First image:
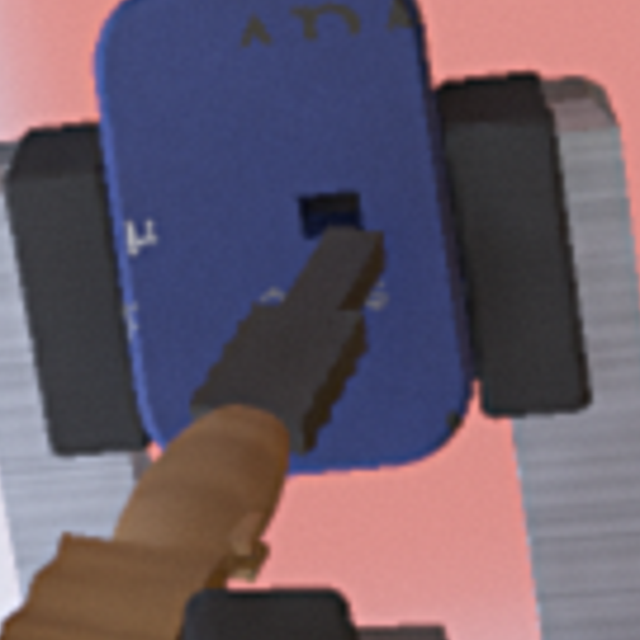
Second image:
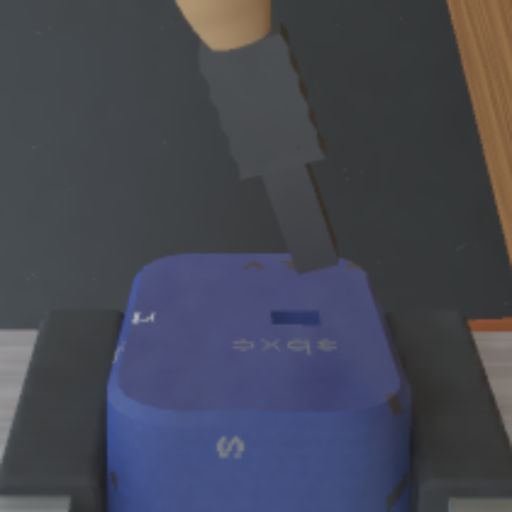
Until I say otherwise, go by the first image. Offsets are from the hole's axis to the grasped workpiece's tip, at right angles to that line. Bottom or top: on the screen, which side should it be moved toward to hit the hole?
top

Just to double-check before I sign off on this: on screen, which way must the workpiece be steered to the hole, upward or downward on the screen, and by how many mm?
Upward, 1 mm

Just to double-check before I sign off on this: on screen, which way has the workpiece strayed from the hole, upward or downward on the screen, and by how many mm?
Downward, 1 mm

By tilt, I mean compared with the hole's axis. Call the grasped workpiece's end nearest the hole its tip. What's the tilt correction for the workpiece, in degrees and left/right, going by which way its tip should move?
15° left

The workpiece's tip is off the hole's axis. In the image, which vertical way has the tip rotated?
Up

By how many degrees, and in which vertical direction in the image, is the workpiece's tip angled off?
19° up

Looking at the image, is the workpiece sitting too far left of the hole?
No
